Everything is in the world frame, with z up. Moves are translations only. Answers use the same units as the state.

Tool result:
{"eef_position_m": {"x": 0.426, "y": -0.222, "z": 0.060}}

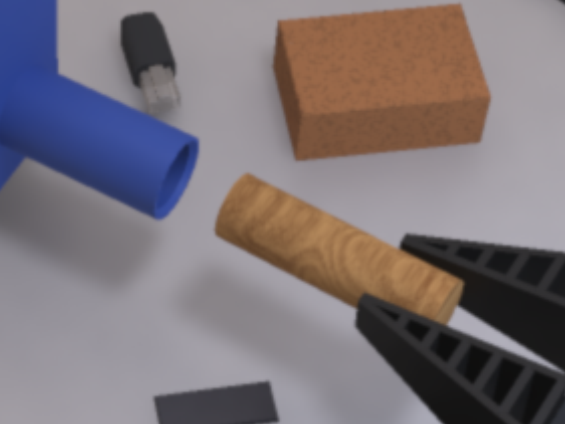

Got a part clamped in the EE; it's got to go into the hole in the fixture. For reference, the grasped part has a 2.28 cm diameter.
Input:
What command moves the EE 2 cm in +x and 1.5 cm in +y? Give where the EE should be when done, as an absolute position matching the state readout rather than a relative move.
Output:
{"x": 0.446, "y": -0.207, "z": 0.060}
